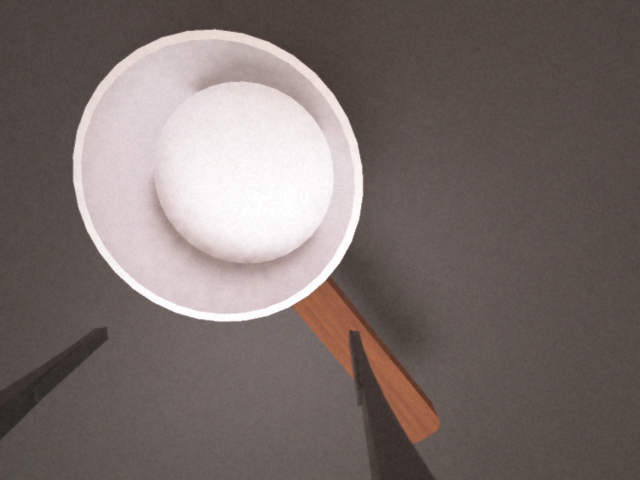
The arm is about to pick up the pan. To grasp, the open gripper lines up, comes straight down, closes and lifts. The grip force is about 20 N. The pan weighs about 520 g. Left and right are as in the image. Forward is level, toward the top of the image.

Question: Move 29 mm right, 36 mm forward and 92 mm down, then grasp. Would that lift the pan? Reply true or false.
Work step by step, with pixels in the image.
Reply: Open fingertips: (246, 188) and (392, 189)
Their height above the table: 35 mm
Way in: clear.
The fingers overlap it by 28 mm from their tips.
Width at the pads: 6 mm
Once gripped, the pads press on it about 5° from head-on.
Weight: about 520 g
Center of mass: (244, 190), 58 mm horizontally from the middle of where it's gripped
The pads can hold that.
Answer: true

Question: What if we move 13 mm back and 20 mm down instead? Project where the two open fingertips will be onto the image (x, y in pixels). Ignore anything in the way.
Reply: (140, 338) and (344, 341)

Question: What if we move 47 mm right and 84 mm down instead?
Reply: (281, 258) and (426, 259)
